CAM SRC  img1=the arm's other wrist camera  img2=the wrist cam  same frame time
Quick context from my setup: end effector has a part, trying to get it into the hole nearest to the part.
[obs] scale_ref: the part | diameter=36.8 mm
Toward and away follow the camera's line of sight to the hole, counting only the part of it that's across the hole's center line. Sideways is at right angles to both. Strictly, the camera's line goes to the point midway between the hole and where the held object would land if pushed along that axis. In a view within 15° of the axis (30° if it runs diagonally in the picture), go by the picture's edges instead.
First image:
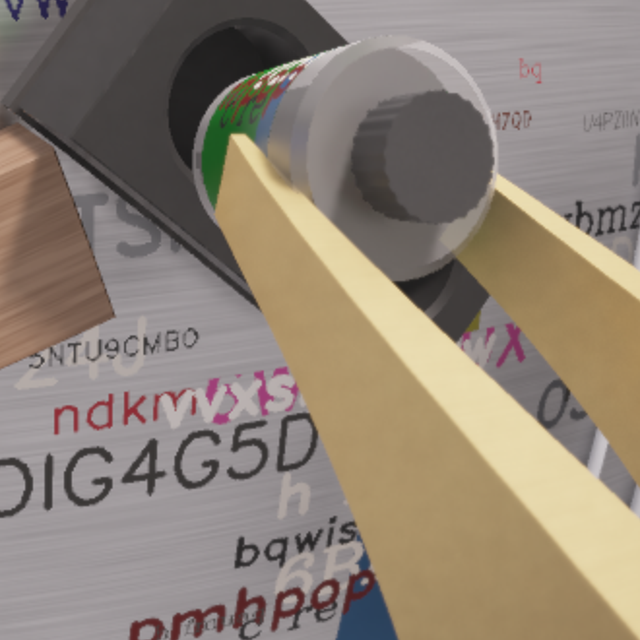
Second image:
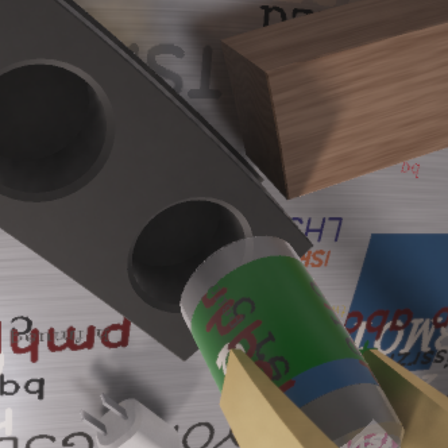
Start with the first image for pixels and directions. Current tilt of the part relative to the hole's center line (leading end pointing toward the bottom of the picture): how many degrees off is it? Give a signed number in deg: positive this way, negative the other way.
8
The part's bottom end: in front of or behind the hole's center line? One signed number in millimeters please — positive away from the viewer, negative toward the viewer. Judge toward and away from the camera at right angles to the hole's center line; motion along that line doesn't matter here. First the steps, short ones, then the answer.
The first image: leading end at (273, 161), hole at (245, 109)
The second image: leading end at (236, 280), hole at (191, 257)
Let g be the gap along the axis, d the offset away from the first image's camera, and s the offset downward in the first image
s ≈ 8.3 mm
In the first image it looks 9.0 mm out along the axis: 0.47 g + 0.88 d - 0.03 s = 9.0
In the second image it looks 11.7 mm out along the axis: 0.6 g - 0.66 d - 0.44 s = 11.7
Solving: g = 23.4 mm, d = -2.0 mm
So: -2.0
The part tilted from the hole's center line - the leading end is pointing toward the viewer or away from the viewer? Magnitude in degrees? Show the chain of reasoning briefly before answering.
Leading end at (273, 161)
50 mm back along its center line: (369, 158)
If it were straight, that would be at (406, 221)
The difference has a component of 50.7 px toward the viewer
At about 4.71 px/mm, that's 50.7 / 4.71 = 10.8 mm
Its back end leans asin(10.8 / 50) = 12° that way, so its leading end points away from the viewer
So: Away, 12°
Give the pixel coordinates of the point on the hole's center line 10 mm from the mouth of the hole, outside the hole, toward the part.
(265, 116)
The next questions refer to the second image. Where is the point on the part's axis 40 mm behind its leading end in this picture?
(301, 395)
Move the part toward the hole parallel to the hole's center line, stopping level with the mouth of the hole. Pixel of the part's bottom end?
(209, 238)
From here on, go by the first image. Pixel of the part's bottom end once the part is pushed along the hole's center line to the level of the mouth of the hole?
(226, 141)
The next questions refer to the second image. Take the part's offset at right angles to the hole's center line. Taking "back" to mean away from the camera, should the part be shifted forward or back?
back
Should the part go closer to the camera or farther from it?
Farther
